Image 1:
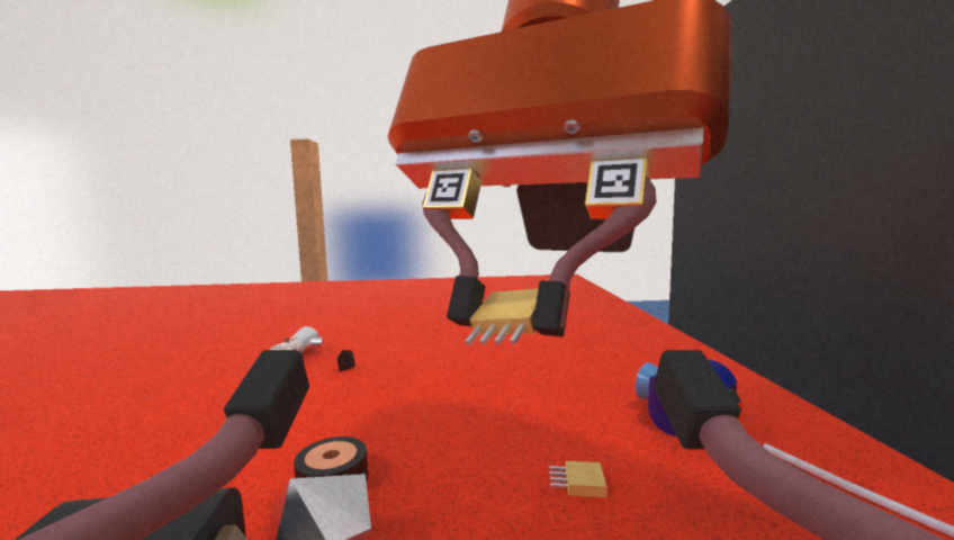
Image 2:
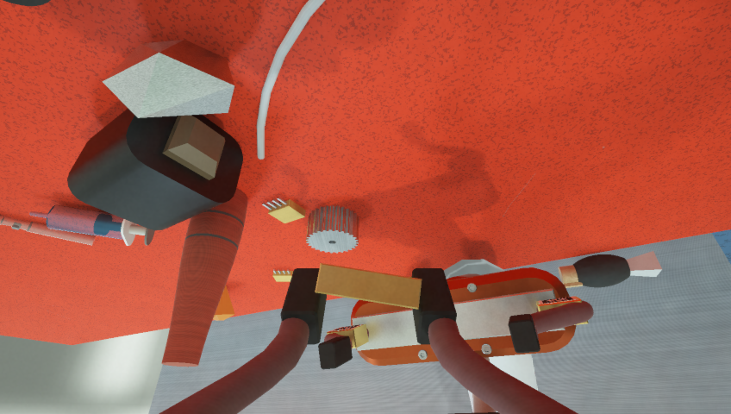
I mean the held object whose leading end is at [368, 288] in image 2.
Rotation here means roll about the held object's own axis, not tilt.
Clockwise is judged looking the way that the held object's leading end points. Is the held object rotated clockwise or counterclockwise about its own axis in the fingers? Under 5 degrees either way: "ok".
Clockwise
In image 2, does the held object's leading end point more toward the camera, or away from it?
Away
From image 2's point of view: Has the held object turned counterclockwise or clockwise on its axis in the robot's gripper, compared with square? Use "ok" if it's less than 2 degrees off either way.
Clockwise
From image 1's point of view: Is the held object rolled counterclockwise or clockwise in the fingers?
Counterclockwise
